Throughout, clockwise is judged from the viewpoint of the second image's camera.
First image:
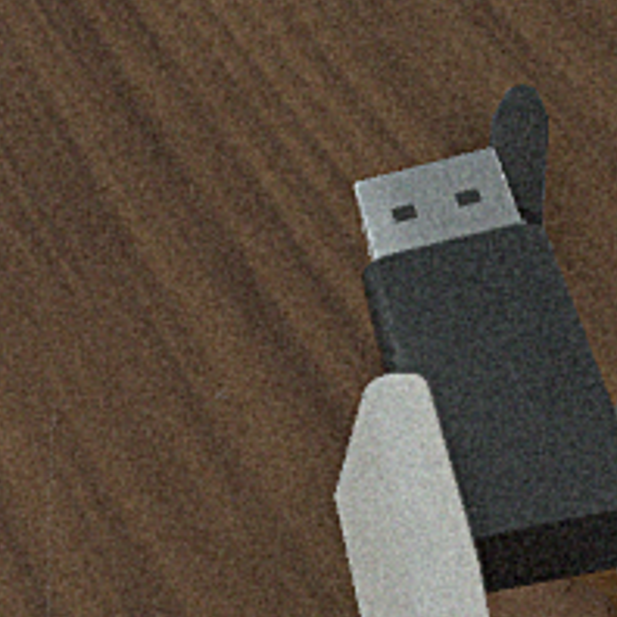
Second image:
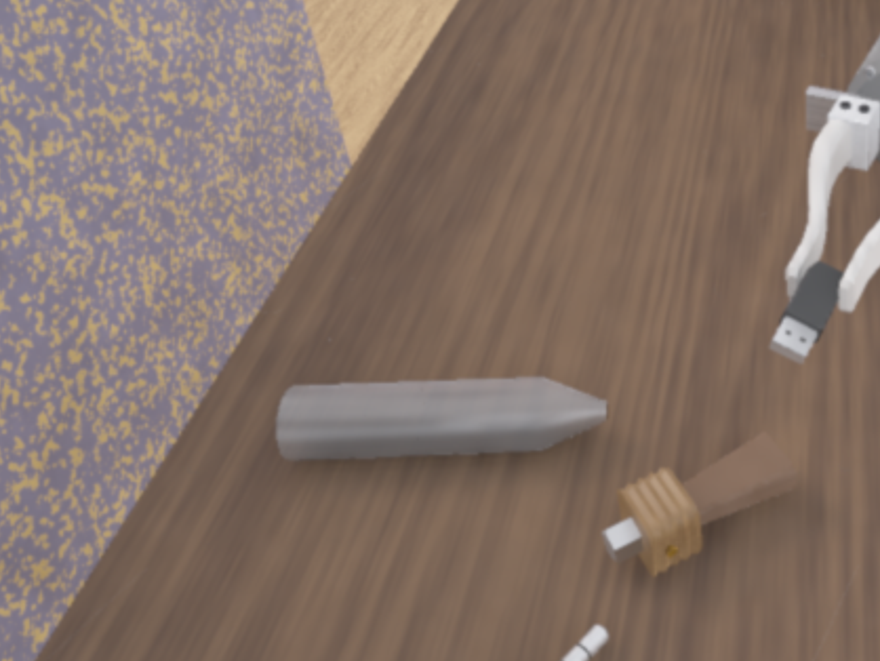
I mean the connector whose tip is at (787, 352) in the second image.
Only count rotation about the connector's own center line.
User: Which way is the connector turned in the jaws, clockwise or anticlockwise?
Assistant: clockwise

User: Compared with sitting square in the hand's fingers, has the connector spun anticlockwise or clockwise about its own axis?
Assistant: clockwise

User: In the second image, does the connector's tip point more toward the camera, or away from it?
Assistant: toward
